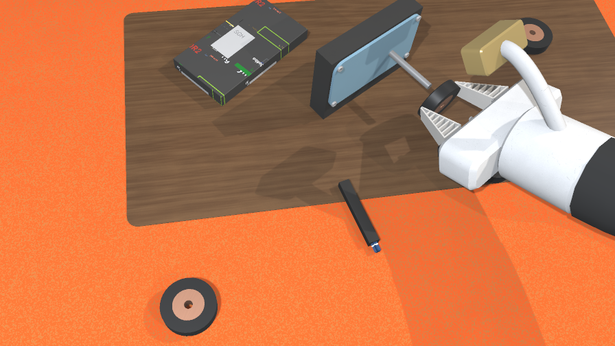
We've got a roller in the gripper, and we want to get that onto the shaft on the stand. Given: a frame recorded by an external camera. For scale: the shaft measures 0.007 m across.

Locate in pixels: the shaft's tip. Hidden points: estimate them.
[429, 86]
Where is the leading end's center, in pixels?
[434, 96]
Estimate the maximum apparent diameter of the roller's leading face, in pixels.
49 px
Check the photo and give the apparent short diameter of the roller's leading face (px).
9 px
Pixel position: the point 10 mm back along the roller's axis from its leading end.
[441, 103]
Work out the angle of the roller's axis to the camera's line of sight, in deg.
79°
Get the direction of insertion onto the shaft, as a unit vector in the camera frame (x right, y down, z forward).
[-0.65, -0.68, 0.34]
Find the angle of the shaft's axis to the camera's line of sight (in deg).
73°
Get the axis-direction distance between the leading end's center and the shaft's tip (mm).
8.8 mm
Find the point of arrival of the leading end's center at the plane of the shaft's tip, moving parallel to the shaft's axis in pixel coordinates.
[428, 91]
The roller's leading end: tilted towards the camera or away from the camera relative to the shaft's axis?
Towards
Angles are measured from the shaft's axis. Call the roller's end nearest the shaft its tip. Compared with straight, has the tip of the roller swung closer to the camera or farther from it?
closer
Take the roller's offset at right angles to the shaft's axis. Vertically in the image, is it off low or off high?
Low
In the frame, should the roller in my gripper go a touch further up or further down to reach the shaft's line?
up
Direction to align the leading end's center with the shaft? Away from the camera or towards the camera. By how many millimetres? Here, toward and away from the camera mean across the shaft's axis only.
Can't tell exactly from this view: probably between 17.0 mm towards and 2.0 mm towards. A closer look or another angle would help.
